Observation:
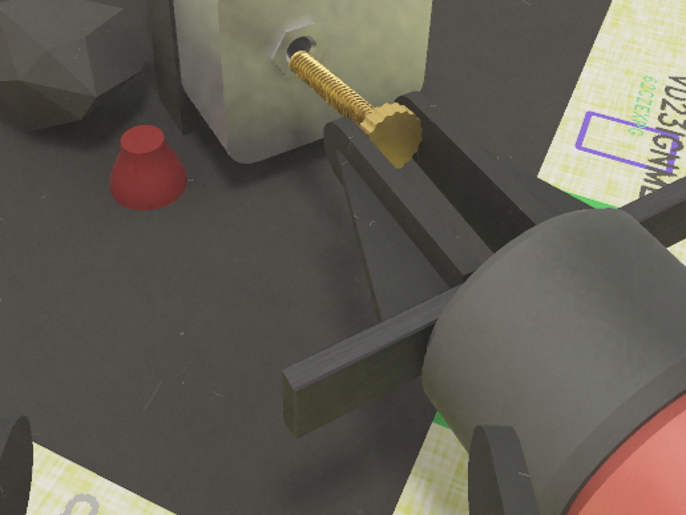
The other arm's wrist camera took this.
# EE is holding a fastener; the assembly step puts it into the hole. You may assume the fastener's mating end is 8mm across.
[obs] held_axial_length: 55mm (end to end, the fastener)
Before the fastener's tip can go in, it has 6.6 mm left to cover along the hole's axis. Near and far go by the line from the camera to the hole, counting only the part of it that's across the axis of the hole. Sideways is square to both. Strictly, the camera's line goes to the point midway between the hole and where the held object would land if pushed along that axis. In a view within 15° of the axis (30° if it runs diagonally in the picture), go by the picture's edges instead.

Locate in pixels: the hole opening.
(301, 50)
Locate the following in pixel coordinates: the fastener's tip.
(299, 61)
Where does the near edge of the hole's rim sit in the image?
(294, 43)
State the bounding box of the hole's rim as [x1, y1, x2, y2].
[289, 39, 312, 62]
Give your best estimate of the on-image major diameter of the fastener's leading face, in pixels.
24
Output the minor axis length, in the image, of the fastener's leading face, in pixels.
19
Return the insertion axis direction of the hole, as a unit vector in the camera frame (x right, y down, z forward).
[-0.50, -0.55, 0.67]
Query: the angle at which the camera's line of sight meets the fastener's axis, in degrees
38
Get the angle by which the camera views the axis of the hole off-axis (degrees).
45
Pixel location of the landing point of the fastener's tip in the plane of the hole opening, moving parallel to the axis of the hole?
(289, 50)
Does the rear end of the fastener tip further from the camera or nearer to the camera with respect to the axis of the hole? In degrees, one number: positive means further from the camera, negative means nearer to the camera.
-7
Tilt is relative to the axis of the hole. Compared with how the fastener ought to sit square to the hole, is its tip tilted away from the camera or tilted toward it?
Away from the camera
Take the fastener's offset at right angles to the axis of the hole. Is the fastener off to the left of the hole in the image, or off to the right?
It's off to the left.
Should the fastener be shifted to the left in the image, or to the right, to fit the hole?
It should be shifted to the right.
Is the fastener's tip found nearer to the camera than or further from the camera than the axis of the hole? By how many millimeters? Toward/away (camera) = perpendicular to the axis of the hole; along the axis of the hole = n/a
3 mm nearer
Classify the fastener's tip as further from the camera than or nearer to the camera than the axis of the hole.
nearer
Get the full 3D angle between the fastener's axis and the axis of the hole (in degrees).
9
